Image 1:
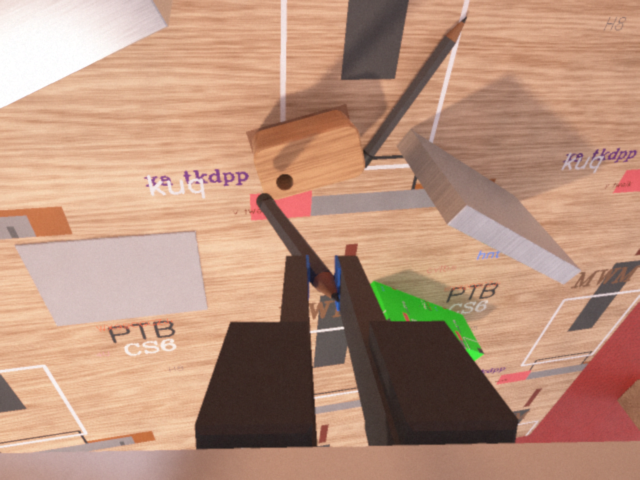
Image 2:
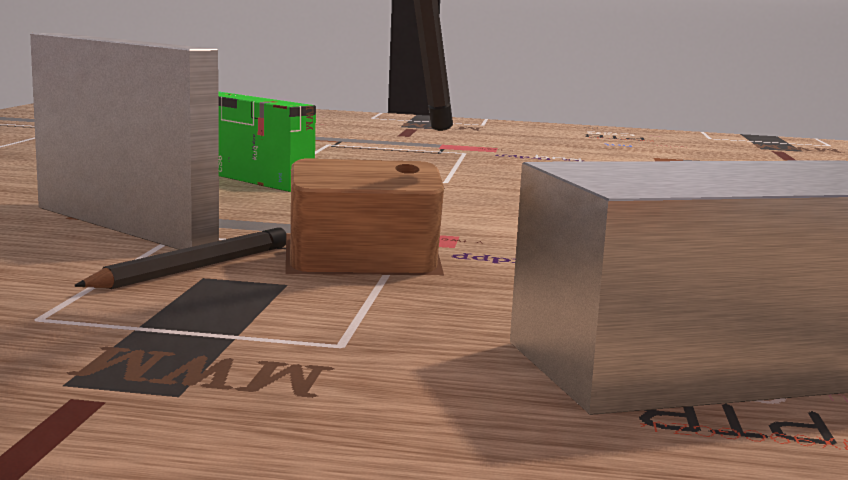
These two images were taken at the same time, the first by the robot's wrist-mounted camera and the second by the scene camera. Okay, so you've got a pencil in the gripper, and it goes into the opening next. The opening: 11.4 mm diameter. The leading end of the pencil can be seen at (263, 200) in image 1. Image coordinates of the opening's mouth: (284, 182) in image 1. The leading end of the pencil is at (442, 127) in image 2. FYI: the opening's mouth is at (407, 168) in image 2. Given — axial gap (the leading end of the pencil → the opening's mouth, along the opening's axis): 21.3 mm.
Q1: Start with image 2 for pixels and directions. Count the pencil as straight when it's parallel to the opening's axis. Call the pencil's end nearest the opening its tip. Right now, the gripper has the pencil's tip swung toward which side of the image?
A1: Right
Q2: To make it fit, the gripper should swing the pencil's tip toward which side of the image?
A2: Left
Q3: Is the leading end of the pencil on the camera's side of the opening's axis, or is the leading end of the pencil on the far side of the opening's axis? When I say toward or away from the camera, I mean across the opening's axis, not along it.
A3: Far side
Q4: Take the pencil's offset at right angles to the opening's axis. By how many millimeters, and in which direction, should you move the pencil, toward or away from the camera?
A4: 1.3 mm toward the camera
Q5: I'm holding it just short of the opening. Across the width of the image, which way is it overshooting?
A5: To the right.
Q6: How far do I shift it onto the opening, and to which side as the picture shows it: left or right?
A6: 14.6 mm to the left
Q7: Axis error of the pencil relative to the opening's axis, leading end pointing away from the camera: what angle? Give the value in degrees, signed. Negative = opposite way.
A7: 3
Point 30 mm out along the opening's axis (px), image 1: (289, 200)
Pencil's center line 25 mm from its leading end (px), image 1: (274, 214)
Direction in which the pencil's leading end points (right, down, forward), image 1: [-0.34, -0.39, 0.86]
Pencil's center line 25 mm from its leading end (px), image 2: (435, 75)
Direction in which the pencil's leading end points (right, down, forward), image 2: [0.13, 0.86, 0.49]
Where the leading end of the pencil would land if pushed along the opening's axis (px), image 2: (438, 170)
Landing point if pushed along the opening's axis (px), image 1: (262, 187)
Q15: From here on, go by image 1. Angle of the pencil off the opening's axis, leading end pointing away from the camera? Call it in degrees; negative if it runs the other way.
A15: 3
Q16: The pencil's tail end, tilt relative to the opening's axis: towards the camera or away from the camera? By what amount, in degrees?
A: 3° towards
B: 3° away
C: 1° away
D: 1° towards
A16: A
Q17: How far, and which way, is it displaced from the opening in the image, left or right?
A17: 14.6 mm left
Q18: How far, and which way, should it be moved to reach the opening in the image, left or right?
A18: 14.6 mm right
